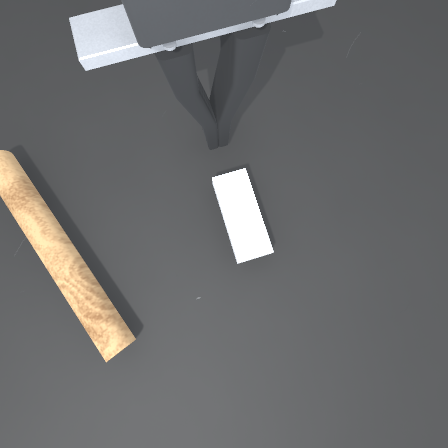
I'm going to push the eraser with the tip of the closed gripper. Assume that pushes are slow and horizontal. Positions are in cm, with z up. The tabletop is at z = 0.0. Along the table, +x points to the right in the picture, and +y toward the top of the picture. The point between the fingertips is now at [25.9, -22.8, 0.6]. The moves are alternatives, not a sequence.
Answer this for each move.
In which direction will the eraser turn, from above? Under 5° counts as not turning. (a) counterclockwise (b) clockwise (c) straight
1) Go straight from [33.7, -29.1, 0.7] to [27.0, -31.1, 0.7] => b
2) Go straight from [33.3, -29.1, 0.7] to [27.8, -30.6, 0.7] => b
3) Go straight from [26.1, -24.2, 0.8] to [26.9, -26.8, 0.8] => c
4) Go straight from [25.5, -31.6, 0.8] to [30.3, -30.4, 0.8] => a
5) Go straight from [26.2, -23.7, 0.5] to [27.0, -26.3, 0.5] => c
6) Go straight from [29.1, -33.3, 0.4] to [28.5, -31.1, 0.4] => c
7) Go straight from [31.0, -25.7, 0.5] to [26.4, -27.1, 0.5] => a
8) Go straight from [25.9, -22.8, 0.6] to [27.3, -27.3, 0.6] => c
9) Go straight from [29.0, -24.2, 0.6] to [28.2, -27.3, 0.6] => a
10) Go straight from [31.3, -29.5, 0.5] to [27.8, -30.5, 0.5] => b
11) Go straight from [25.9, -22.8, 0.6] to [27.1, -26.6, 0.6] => c
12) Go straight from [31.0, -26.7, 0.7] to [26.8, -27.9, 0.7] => a
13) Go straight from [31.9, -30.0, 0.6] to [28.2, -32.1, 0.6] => b
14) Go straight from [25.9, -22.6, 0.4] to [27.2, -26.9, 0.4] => c
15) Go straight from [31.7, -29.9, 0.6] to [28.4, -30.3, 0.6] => b
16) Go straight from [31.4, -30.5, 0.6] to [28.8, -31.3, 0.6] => b
